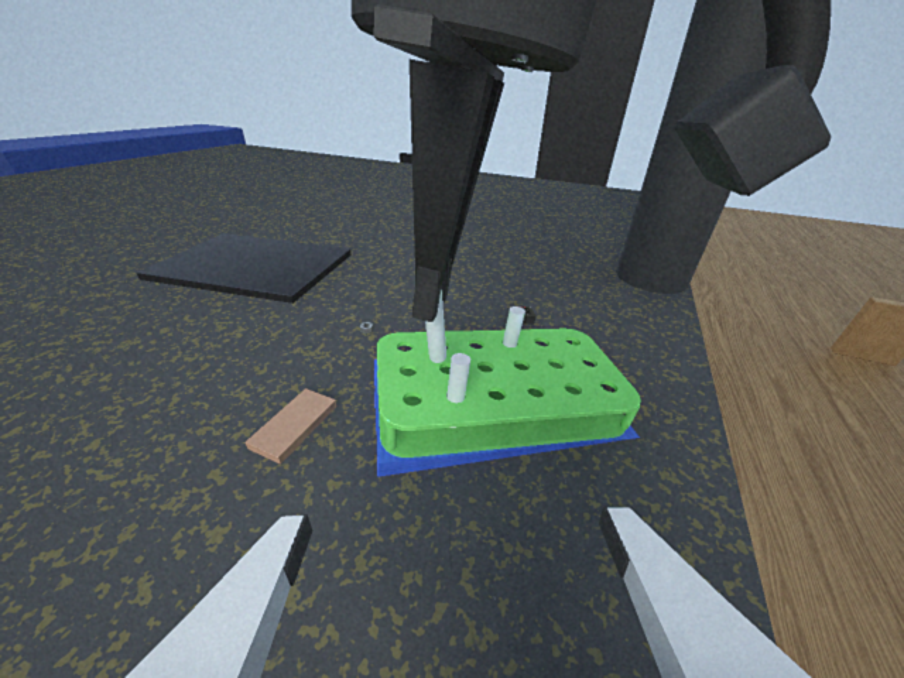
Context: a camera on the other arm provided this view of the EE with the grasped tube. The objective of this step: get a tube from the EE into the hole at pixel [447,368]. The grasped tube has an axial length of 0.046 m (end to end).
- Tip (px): (438, 357)
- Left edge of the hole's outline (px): (439, 367)
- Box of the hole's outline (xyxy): [439, 363, 456, 374]
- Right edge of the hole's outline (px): (456, 369)
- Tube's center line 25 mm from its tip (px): (434, 320)
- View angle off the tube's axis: 51 degrees
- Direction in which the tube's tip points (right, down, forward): [0.05, 0.80, 0.59]
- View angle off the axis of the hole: 51 degrees
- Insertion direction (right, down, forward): [-0.10, 0.82, 0.56]
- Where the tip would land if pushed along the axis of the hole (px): (436, 374)
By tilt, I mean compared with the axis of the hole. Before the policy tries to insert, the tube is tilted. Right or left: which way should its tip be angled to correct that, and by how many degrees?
Left, 9 degrees
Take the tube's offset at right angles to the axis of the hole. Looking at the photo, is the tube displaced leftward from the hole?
Yes
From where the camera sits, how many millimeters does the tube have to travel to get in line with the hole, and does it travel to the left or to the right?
6.3 mm, to the right
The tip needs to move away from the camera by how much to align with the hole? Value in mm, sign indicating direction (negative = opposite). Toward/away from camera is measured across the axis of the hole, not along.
6.3
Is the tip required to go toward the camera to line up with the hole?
No
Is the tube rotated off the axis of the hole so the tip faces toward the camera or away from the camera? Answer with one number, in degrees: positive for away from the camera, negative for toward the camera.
2
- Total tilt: 9 degrees
